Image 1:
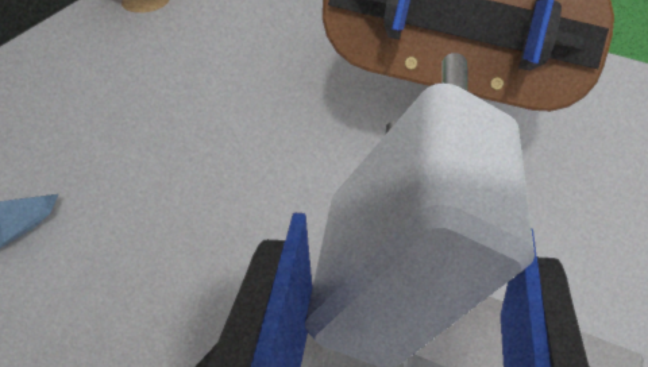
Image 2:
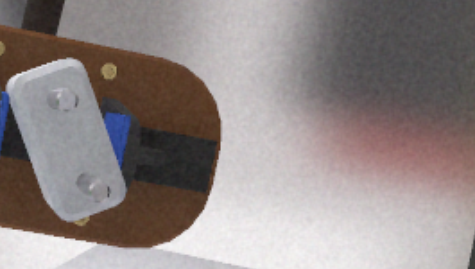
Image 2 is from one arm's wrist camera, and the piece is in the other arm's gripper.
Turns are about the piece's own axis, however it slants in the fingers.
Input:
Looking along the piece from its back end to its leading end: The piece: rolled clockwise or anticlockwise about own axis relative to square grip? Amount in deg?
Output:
31 degrees clockwise
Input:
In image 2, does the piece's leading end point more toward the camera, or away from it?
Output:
Toward
